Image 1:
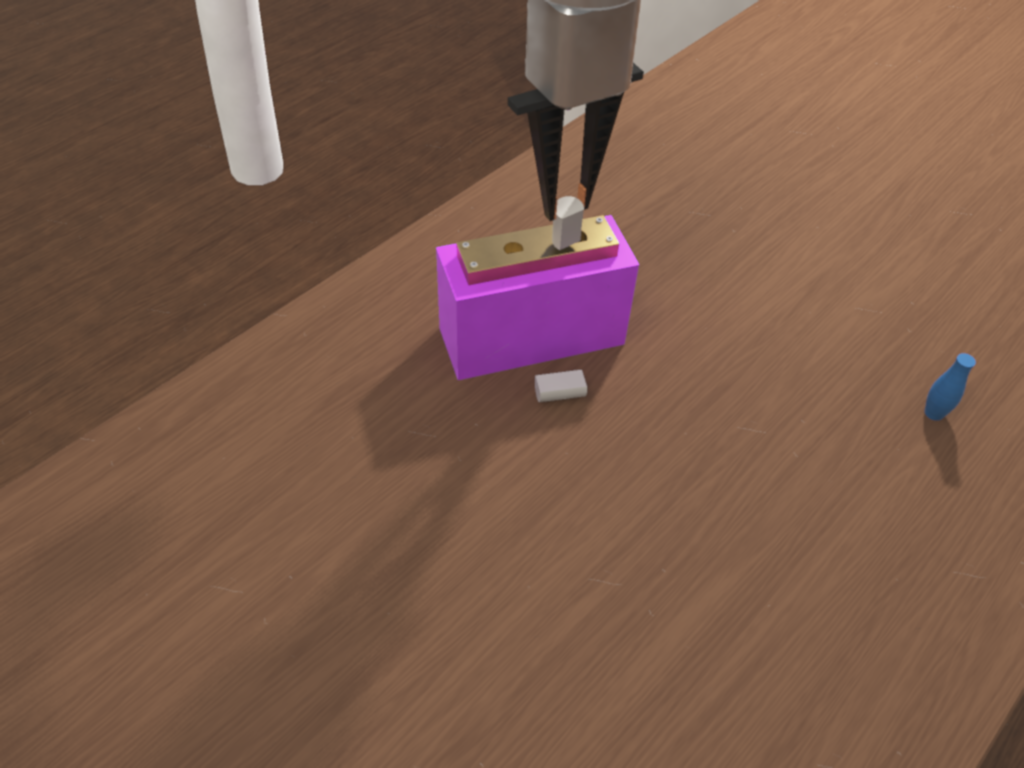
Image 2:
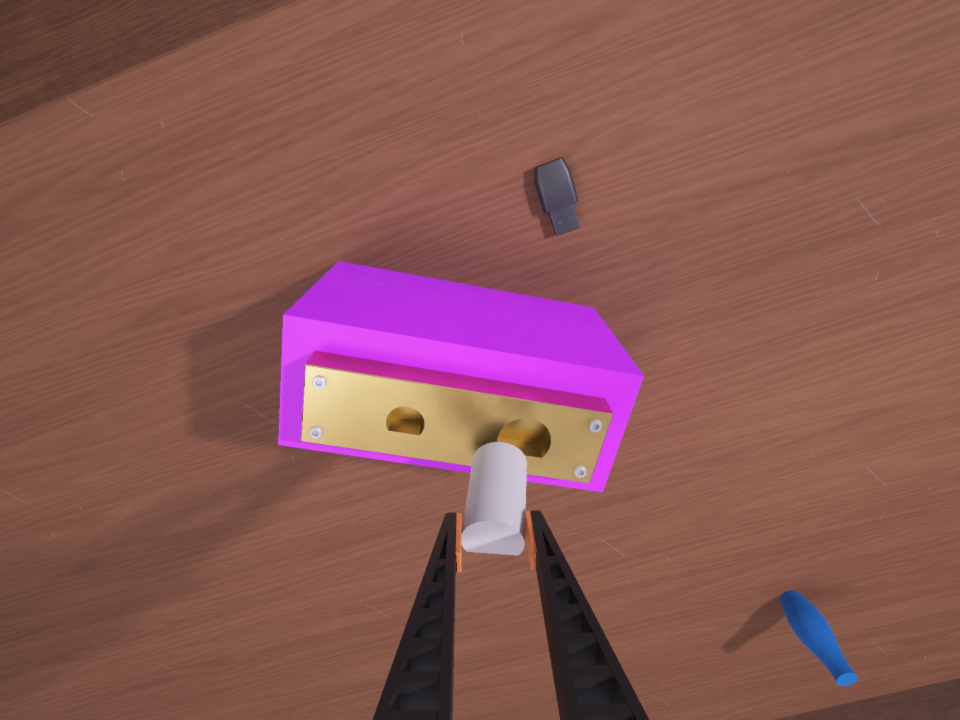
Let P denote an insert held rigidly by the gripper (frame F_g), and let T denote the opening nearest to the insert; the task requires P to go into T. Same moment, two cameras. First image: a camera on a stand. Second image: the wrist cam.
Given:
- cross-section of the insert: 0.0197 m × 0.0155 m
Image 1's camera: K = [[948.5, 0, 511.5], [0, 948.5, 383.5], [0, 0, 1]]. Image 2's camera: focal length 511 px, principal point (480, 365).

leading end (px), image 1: (566, 239)
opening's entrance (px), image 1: (573, 237)
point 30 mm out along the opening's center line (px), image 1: (576, 204)
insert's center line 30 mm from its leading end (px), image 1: (568, 212)
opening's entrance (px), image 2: (524, 441)
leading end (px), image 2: (499, 462)
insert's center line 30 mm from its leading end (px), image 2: (493, 530)
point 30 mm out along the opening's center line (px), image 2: (533, 493)
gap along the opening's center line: 6 mm
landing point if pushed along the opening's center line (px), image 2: (498, 453)
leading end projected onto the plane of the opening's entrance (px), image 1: (565, 245)
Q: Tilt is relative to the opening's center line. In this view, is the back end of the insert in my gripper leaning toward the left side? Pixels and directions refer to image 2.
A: Yes
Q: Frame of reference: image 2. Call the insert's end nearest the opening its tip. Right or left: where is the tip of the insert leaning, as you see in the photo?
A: right
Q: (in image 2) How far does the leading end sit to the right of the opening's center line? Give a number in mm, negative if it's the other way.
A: -10
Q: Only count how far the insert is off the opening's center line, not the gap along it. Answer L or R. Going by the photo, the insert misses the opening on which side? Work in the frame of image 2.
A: L
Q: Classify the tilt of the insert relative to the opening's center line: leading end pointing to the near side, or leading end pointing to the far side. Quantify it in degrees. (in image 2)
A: near side, 8°
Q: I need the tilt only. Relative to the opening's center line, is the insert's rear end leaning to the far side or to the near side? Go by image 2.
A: far side
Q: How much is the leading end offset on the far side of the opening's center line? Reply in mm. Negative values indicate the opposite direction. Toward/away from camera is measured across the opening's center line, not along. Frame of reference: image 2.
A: 4
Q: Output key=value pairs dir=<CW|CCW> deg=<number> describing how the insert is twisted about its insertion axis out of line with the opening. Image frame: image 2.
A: dir=CCW deg=11
